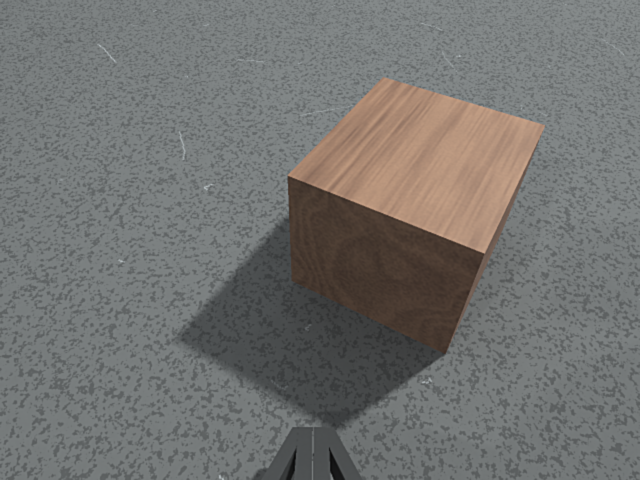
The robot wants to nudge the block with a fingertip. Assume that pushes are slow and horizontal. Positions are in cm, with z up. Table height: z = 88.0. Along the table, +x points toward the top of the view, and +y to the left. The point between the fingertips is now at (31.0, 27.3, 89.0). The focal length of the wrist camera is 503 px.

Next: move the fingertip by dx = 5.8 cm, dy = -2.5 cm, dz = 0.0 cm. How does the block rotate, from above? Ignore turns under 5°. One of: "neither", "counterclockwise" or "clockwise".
neither
